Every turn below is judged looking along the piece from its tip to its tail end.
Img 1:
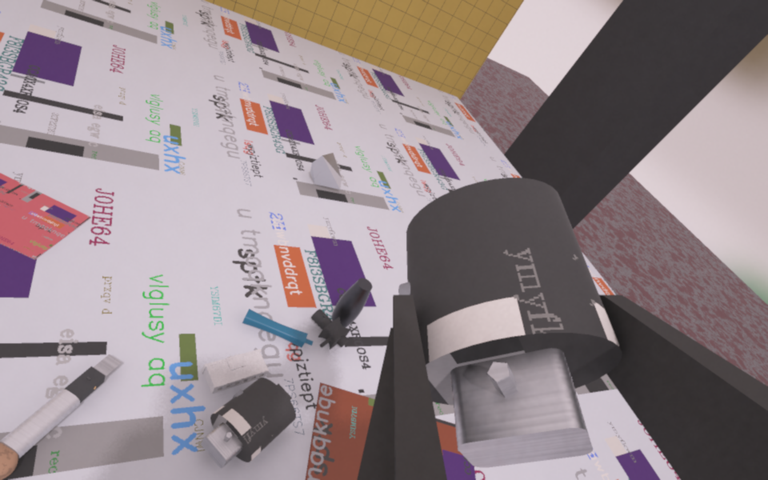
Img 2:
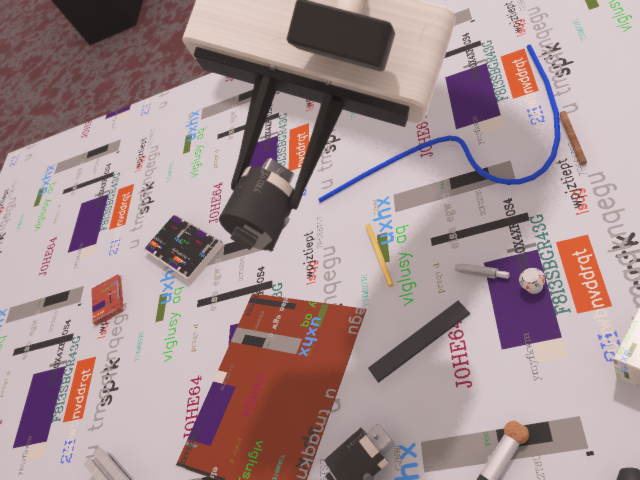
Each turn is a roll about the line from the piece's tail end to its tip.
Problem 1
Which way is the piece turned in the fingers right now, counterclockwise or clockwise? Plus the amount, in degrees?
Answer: clockwise, 25°
